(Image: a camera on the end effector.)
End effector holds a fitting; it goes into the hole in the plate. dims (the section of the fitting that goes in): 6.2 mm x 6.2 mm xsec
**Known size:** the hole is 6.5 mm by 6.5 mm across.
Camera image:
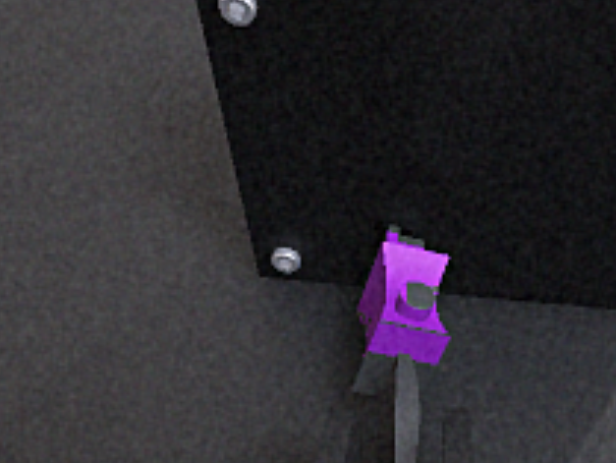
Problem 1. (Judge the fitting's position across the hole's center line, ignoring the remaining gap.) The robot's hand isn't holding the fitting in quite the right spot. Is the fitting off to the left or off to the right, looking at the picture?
It's off to the right.
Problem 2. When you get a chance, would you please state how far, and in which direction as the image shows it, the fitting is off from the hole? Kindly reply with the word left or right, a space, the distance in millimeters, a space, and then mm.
right 2 mm
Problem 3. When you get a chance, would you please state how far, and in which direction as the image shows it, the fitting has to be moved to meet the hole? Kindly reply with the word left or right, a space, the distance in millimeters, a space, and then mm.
left 2 mm
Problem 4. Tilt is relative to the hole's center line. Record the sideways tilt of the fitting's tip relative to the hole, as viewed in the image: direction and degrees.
Left, 6°
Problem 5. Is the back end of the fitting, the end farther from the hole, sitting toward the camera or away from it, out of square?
Toward the camera
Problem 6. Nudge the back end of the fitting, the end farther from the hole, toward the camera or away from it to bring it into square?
Away from it
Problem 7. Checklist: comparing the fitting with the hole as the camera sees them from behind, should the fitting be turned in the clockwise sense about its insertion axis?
No
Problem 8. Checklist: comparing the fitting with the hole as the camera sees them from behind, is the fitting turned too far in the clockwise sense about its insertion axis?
Yes
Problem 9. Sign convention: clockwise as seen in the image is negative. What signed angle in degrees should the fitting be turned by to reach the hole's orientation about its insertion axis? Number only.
18
